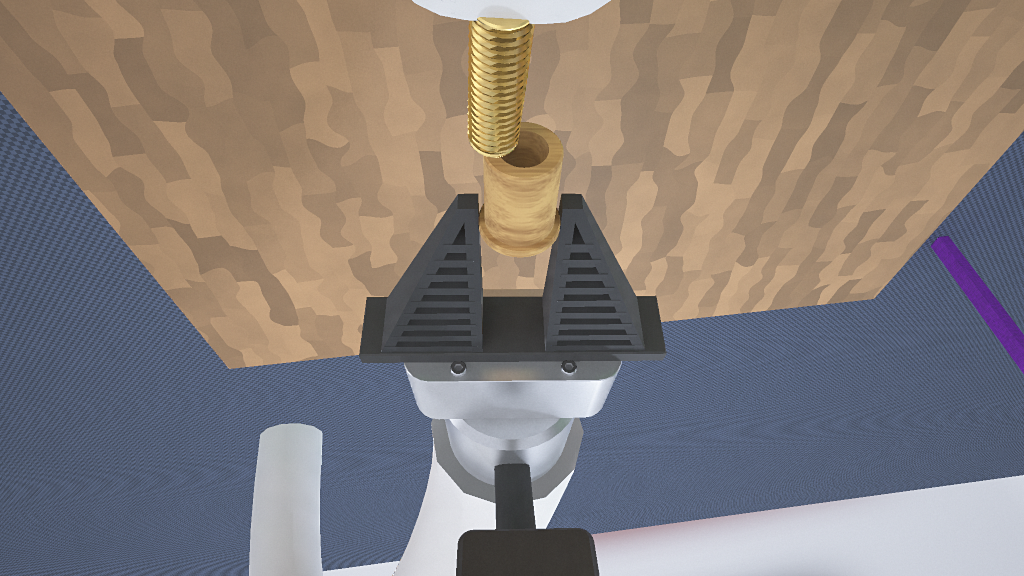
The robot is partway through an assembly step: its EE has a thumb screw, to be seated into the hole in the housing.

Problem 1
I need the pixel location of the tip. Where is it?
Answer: (493, 137)
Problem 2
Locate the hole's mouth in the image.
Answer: (523, 148)
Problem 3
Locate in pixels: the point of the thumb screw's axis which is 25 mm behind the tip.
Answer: (501, 31)
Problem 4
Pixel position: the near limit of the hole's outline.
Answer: (523, 167)
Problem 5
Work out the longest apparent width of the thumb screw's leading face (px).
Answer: 50 px
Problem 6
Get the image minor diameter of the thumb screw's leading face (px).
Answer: 40 px
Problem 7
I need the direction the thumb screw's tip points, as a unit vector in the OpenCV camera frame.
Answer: [-0.08, 0.41, 0.91]
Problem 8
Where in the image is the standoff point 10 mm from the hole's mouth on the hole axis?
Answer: (525, 109)
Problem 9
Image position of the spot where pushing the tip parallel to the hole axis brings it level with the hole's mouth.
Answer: (493, 153)
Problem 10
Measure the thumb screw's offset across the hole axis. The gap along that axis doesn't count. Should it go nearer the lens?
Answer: No
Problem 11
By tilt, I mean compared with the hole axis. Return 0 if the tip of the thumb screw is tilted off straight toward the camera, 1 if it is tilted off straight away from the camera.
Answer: 1
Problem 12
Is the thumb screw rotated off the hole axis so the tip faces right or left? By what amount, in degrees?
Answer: Left, 3 degrees
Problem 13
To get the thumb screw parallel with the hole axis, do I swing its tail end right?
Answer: No
